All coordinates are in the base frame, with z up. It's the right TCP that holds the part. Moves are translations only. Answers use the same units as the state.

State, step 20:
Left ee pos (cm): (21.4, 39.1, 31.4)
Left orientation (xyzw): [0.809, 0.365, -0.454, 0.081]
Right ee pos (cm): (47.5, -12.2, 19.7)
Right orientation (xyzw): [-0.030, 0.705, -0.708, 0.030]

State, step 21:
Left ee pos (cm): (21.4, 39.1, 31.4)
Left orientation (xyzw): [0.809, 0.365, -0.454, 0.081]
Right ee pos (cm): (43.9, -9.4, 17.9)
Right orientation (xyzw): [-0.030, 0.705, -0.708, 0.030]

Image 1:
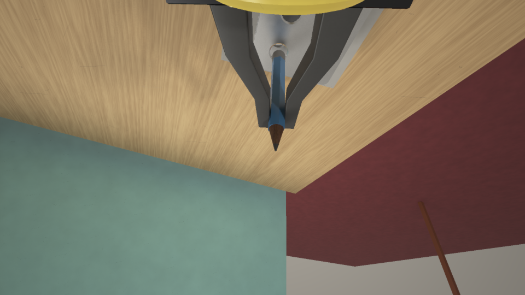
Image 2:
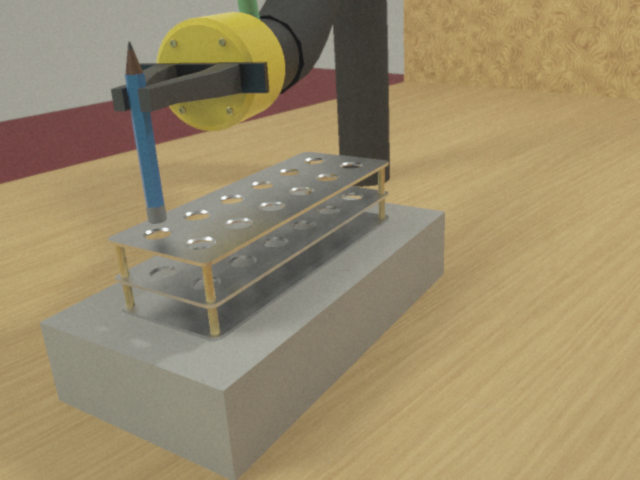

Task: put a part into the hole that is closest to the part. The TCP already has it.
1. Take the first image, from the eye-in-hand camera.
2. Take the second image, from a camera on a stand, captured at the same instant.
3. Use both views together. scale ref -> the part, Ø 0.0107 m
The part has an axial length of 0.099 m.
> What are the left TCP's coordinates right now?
(21.4, 39.1, 31.4)

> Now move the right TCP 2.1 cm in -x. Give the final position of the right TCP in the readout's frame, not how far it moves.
(41.8, -9.4, 17.9)
